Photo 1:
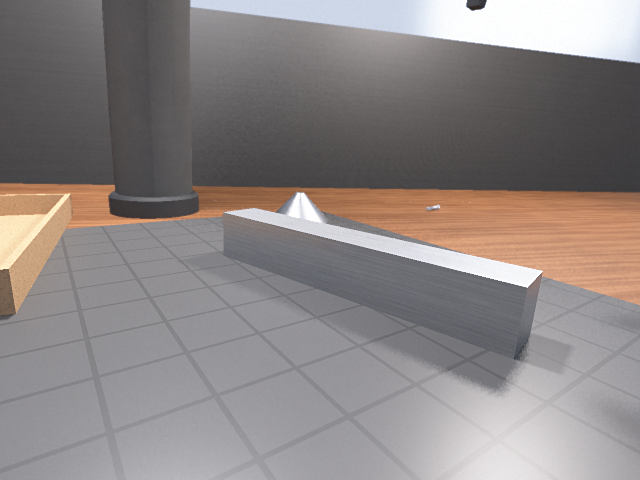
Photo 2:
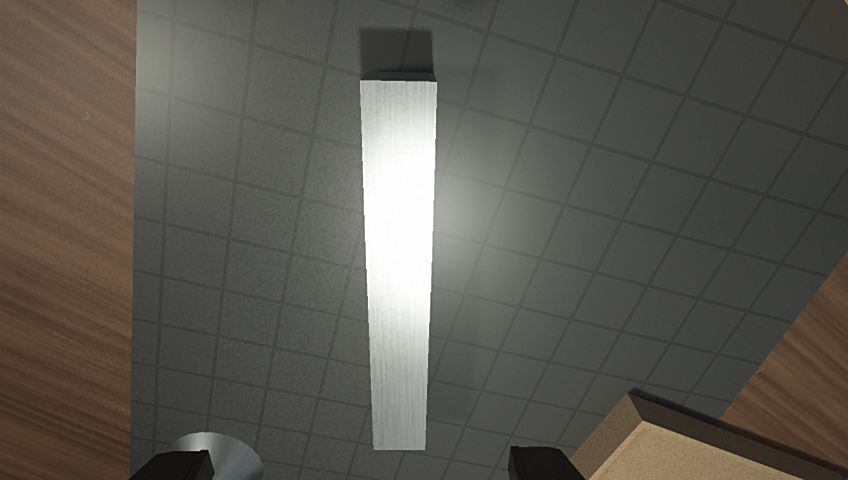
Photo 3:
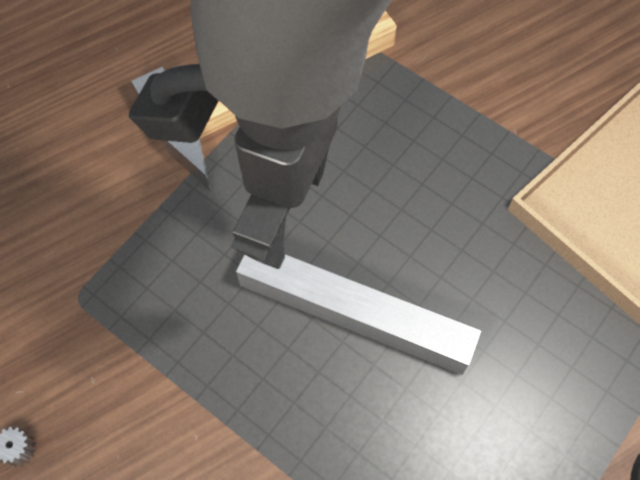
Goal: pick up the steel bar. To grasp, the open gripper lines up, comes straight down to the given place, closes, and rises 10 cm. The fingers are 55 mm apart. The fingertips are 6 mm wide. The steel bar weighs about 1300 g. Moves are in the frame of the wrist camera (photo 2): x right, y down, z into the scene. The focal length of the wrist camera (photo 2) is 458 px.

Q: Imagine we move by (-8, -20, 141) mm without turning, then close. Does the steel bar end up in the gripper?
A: Yes.

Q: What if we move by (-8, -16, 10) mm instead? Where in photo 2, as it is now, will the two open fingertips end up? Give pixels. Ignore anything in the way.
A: (194, 361) and (460, 359)

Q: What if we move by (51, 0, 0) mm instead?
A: (489, 460) and (782, 456)
